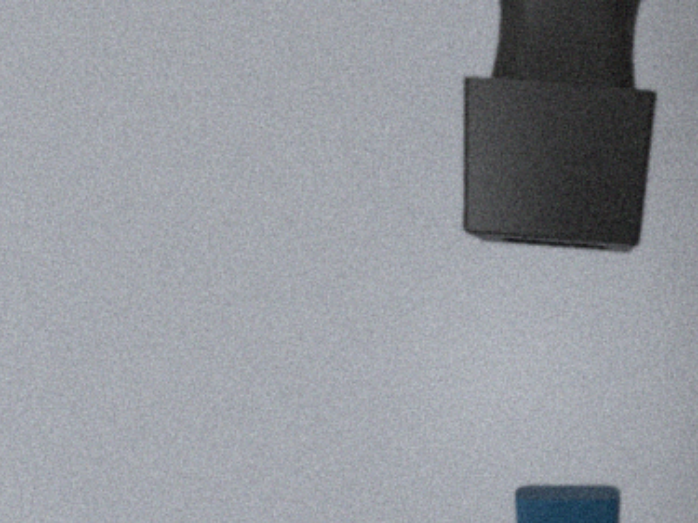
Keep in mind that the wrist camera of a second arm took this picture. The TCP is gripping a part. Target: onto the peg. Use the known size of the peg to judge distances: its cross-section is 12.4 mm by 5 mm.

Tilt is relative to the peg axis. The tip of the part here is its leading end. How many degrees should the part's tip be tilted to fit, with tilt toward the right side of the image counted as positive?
4°
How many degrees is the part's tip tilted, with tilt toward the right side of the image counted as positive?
-4°
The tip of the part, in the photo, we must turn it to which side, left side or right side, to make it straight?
right
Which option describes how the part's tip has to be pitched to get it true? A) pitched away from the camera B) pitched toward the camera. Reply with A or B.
B
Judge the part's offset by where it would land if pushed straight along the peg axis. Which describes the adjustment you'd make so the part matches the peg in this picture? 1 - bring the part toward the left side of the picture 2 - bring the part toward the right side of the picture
2
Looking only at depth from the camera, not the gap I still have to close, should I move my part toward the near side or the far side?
Toward the near side.
